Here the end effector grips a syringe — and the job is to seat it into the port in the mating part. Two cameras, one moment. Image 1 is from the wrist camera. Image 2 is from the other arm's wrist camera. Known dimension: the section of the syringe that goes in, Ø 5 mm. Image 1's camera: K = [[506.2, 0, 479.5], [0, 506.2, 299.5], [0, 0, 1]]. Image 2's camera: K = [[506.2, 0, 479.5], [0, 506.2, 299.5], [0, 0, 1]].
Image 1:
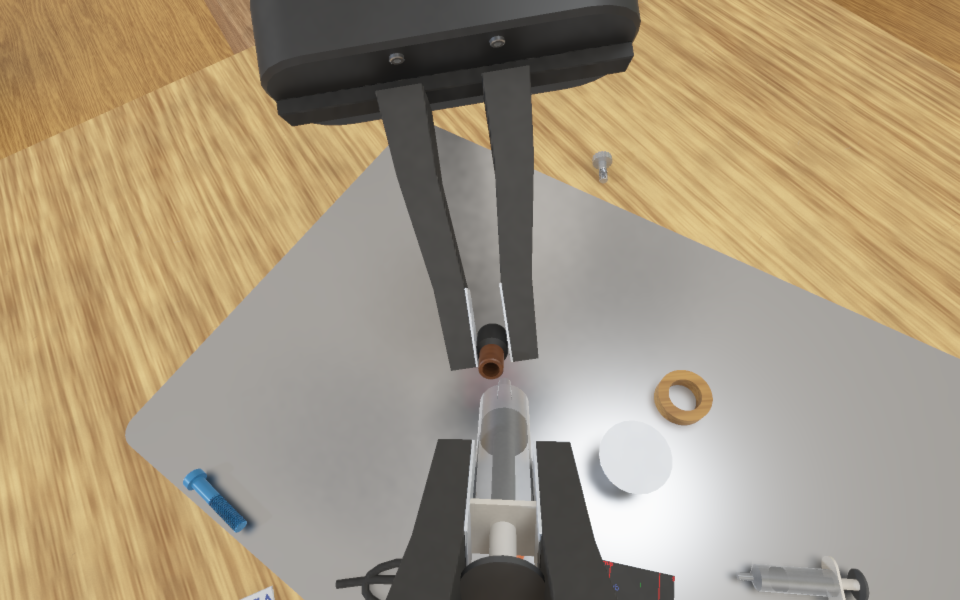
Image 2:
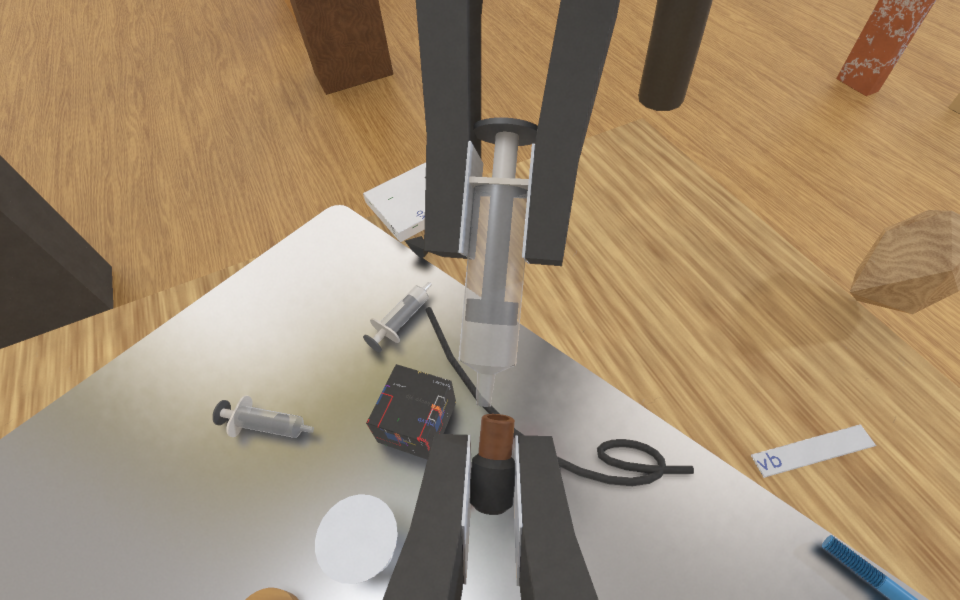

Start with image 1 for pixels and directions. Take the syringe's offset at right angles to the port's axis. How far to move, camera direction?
3.6 mm toward the camera.

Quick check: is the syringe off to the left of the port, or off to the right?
It's off to the right.

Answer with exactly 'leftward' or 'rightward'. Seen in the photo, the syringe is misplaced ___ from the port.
rightward
